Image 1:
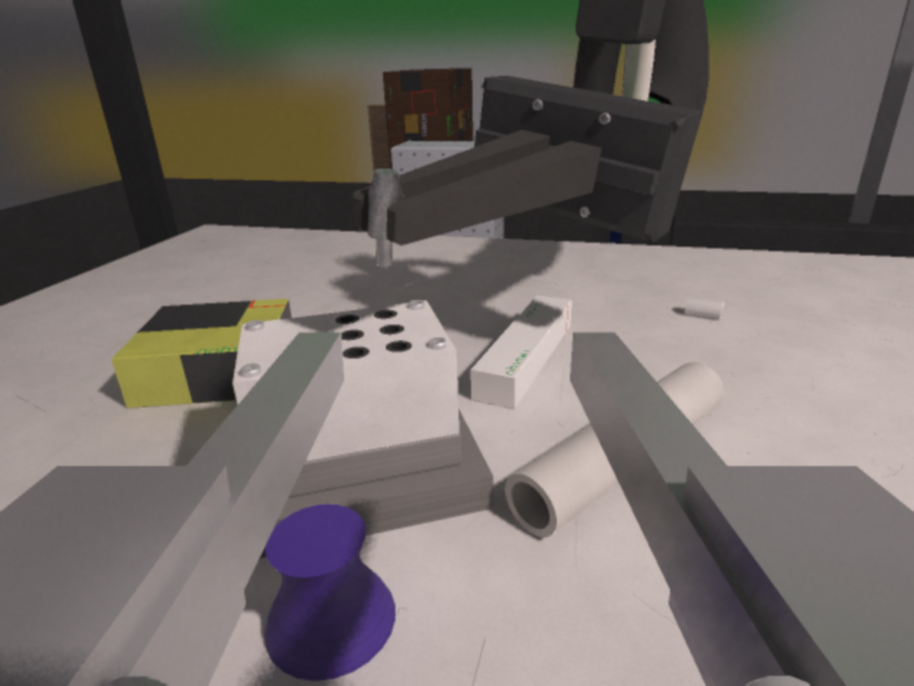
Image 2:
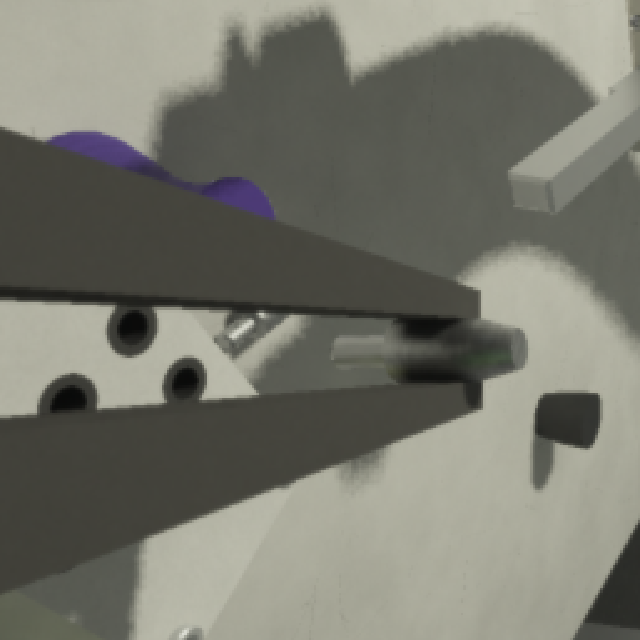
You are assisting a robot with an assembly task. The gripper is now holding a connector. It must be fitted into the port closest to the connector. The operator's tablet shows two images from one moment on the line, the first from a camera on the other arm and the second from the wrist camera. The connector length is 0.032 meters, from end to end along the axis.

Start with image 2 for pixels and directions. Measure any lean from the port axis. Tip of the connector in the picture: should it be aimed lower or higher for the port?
higher
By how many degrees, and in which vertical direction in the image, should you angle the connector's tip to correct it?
8.6° up
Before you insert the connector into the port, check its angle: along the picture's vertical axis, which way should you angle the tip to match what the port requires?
Up
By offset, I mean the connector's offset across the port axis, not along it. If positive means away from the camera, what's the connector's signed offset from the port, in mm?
+4.1 mm
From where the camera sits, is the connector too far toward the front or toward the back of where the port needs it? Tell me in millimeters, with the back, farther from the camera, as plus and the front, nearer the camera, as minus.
+4.1 mm
